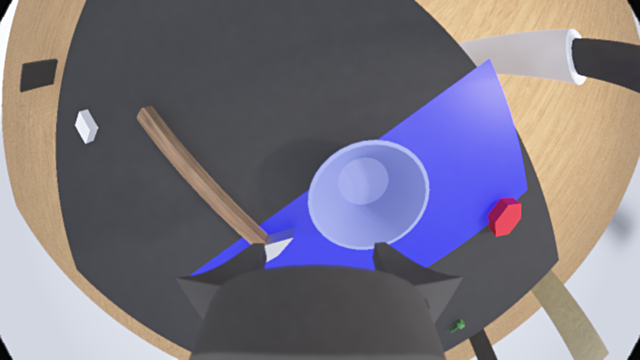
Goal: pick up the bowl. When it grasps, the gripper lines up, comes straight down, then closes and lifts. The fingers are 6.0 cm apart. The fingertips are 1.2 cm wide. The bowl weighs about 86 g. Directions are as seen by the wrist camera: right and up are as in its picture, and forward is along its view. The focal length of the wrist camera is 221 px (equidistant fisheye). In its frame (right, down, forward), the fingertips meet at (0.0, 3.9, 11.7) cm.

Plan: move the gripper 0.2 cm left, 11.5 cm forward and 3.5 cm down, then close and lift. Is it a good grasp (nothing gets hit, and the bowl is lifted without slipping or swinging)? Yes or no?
No
